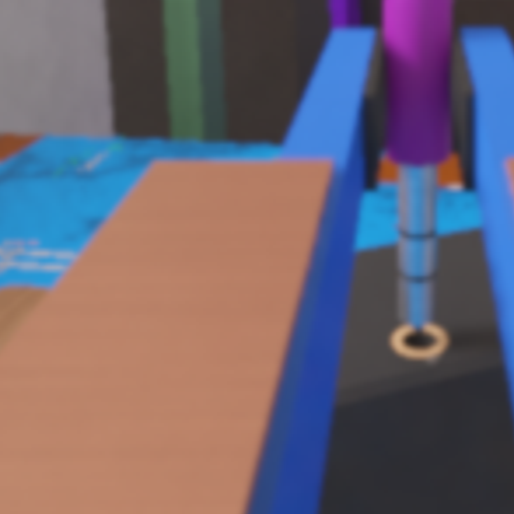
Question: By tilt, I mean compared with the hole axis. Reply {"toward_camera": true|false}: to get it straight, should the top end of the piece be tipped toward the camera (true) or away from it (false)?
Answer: {"toward_camera": false}
